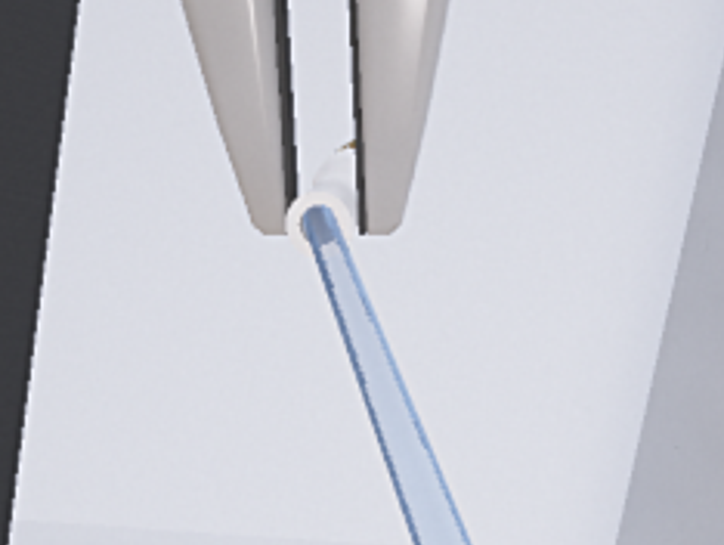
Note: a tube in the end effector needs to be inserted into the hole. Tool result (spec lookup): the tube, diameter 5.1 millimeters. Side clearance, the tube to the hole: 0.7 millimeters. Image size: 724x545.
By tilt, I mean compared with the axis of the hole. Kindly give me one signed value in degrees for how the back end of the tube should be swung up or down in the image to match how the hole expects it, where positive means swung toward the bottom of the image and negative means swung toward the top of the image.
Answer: -9°
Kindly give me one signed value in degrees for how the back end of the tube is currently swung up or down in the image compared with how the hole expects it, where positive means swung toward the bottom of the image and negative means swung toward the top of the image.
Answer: +9°
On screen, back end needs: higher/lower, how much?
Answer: Higher, 9°
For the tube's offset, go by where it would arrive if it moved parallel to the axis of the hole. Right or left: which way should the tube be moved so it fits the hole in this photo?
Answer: left
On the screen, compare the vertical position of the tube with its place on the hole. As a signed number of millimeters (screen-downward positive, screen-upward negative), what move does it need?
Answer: +2.8 mm
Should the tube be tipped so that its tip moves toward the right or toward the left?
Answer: Its tip should move toward the right.
